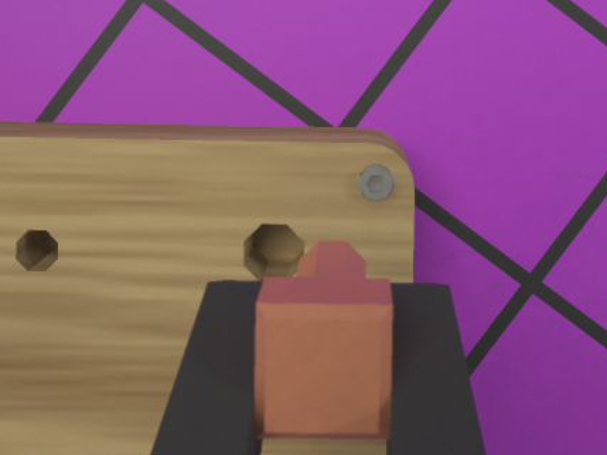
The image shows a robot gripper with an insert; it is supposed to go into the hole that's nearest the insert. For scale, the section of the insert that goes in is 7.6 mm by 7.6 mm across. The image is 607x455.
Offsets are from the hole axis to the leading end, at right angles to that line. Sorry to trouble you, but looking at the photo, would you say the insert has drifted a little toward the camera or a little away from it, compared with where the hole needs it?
toward
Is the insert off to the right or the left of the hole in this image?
The right
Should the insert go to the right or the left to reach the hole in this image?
The left
